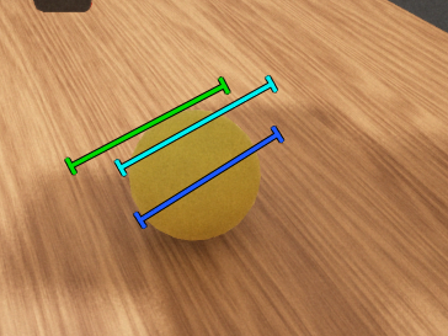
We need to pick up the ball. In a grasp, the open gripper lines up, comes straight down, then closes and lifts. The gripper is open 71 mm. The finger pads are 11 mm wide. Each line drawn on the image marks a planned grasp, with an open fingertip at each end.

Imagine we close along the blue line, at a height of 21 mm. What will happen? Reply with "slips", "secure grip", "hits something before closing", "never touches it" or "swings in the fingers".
secure grip
